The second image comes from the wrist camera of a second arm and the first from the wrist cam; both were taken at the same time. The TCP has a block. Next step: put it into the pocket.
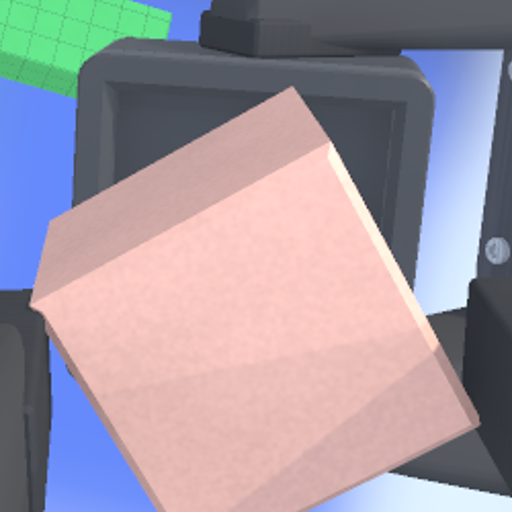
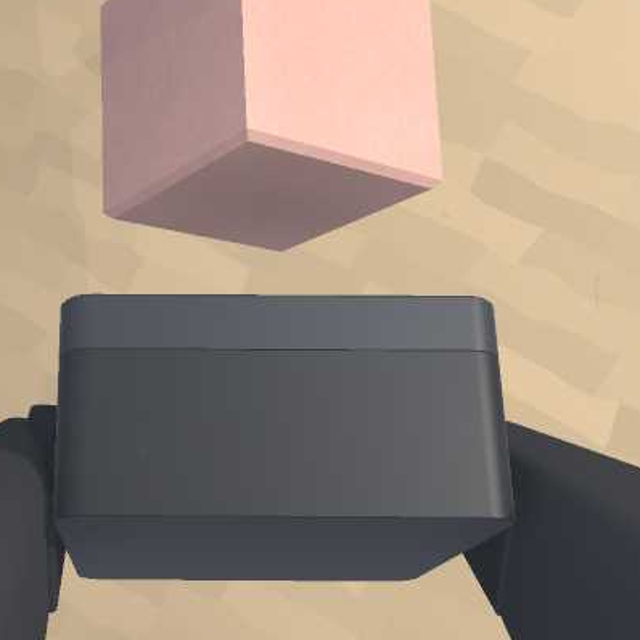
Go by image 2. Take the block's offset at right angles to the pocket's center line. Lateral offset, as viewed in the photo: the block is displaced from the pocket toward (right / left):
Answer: Right
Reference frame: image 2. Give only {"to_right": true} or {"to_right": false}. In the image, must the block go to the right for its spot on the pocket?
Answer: {"to_right": false}
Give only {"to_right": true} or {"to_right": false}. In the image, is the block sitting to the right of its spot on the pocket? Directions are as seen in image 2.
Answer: {"to_right": true}
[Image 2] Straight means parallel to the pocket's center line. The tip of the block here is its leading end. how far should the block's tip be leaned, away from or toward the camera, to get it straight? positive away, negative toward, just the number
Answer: -8°
